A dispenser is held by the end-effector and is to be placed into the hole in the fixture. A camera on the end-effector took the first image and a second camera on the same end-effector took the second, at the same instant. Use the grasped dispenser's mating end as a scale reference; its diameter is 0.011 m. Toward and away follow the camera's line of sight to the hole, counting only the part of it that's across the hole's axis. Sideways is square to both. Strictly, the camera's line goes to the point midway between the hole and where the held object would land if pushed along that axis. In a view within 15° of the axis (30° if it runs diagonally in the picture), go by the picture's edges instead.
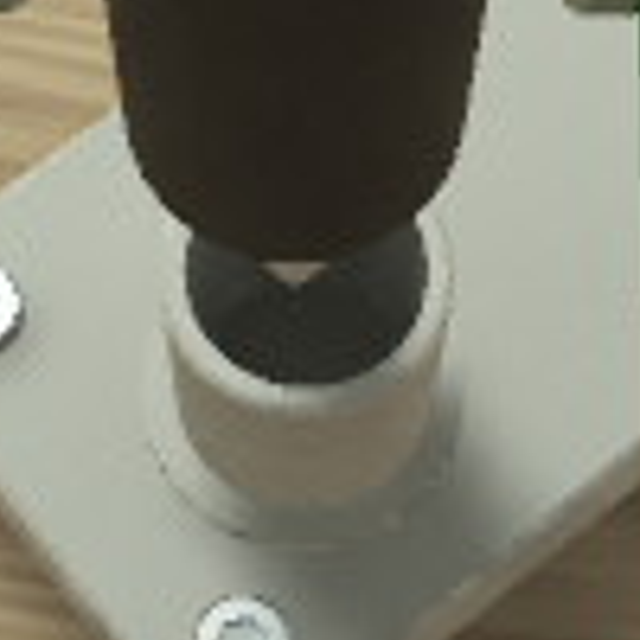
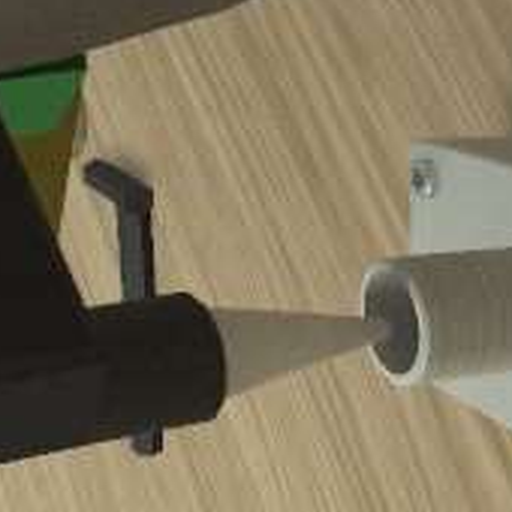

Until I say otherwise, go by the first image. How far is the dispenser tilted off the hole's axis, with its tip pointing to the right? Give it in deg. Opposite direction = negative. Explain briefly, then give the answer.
Tip at [293, 263]
30 mm back along its center line: [295, 47]
If it were straight, that would be at [295, 47]
The difference has a component of 0.0 px to the right
At about 24.74 px/mm, that's 0.0 / 24.74 = 0.0 mm
Its back end leans asin(0.0 / 30) = 0° that way
So: 0

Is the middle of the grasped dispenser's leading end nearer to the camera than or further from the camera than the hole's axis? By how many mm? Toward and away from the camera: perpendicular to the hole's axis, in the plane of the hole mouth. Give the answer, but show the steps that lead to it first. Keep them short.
The first image: tip at [293, 263], hole at [306, 270]
The second image: tip at [387, 328], hole at [390, 322]
Let g be the gap along the axis, d the offset away from the first image's camera, and s the offset to the right in the first image
s ≈ -0.6 mm
In the first image it looks 0.3 mm out along the axis: 0.29 g + 0.96 d + 0.01 s = 0.3
In the second image it looks 0.5 mm out along the axis: 0.87 g + 0.42 d + 0.26 s = 0.5
Solving: g = 0.7 mm, d = 0.1 mm
So: 0.1 mm further

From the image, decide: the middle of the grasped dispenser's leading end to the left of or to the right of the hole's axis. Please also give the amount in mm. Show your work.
Tip at [293, 263], hole at [306, 270]
Gap along the axis ≈ 0.7 mm
Pushed straight in, it lands at [293, 267]
Its miss has a component of 12.7 px to the left
Scale that way ≈ 19.67 px/mm
Offset = 12.7 / 19.67 = 0.6 mm
So: 0.6 mm left
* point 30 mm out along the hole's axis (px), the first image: [310, 57]
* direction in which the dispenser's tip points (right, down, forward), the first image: [0.01, 0.50, 0.87]
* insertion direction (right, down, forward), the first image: [0.01, 0.50, 0.87]
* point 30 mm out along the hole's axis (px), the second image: [146, 359]
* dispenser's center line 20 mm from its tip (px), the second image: [228, 351]
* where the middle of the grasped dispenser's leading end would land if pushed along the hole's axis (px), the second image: [392, 327]

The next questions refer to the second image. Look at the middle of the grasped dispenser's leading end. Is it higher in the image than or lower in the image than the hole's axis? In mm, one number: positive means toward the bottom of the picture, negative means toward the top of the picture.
0.6

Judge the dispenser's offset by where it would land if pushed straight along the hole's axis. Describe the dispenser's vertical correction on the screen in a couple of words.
Move it up
